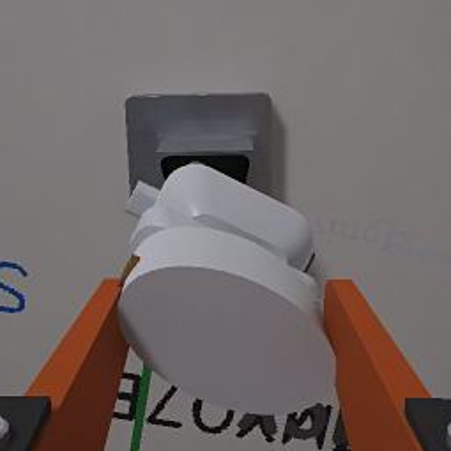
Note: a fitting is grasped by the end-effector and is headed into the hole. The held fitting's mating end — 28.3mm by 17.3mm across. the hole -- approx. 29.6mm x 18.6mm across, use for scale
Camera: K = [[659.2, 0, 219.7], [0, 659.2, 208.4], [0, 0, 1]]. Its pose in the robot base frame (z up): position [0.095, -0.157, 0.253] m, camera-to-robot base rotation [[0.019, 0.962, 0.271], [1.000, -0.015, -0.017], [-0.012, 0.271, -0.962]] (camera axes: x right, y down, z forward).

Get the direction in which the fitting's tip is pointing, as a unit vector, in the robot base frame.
[-0.01, -0.02, -1.00]
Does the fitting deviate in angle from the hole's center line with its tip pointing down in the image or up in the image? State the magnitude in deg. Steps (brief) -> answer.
Tip at [222, 205]
50 mm back along its center line: [225, 267]
If it were straight, that would be at [220, 265]
The difference has a component of 1.6 px down in the image
At about 4.28 px/mm, that's 1.6 / 4.28 = 0.4 mm
Its rear end leans asin(0.4 / 50) = 0° that way
So: 0°
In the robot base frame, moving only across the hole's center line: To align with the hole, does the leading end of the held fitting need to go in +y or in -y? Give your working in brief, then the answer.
Move right ≈ -5.9 mm, along [0.02, 1.00, 0.00]
Move down in the image ≈ 0.0 mm, along [1.00, -0.02, 0.00]
y: -5.9 × 1.0 + 0.0 × -0.02 = -5.9 mm
So: -y
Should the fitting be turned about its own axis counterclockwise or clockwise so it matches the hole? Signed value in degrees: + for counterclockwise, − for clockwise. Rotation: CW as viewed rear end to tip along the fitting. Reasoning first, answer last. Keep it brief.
Across its tip, its midline runs from [182, 185] to [262, 224]
Matched to the hole, that would run from [177, 206] to [267, 204]
So it's rolled about 28° clockwise
So: 28
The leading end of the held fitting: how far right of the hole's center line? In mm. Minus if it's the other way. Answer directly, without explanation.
5.9
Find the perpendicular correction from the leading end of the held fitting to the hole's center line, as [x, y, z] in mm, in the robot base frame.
[-0.1, -5.9, 0.0]
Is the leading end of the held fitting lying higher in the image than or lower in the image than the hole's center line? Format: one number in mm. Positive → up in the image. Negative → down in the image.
0.0
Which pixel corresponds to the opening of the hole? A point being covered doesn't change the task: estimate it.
[205, 182]
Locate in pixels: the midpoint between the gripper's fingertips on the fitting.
[227, 303]
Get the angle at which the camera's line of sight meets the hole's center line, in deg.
14°
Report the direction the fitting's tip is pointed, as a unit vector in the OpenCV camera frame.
[-0.01, -0.28, 0.96]
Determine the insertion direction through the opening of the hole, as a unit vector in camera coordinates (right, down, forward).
[0.01, -0.27, 0.96]
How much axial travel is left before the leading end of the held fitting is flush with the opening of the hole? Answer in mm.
Hard to tell when looking along the axis: probably 22 to 45 mm. A side view would settle it.
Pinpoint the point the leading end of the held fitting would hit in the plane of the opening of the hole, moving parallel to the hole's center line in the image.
[223, 182]
